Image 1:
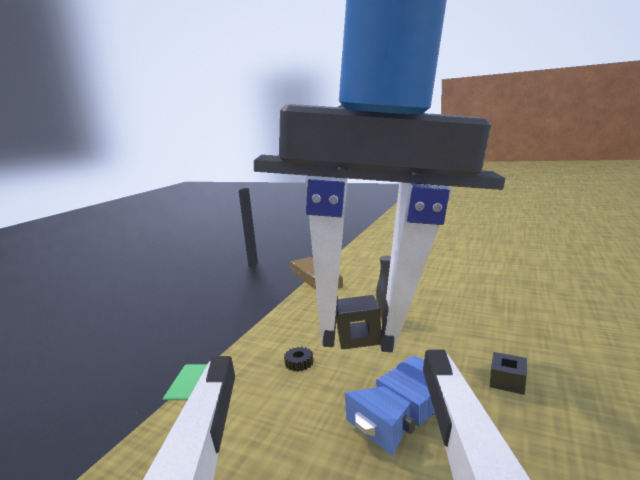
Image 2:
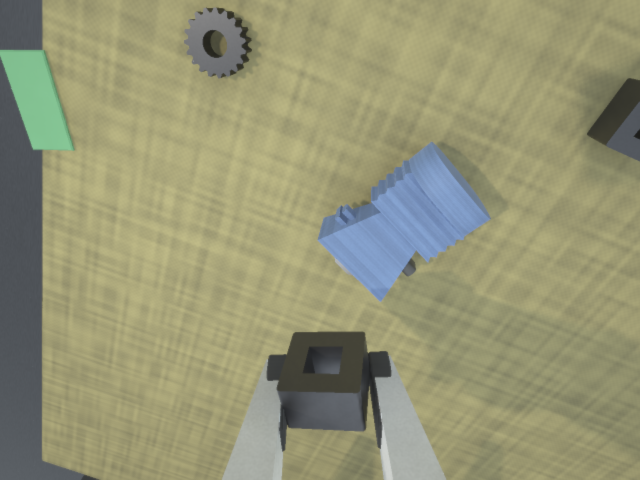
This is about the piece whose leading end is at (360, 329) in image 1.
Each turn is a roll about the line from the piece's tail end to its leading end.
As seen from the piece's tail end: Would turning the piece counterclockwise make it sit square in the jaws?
Yes

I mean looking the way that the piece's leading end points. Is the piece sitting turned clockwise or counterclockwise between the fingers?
Clockwise

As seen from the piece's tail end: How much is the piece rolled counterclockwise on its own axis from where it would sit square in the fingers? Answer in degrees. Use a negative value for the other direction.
-10
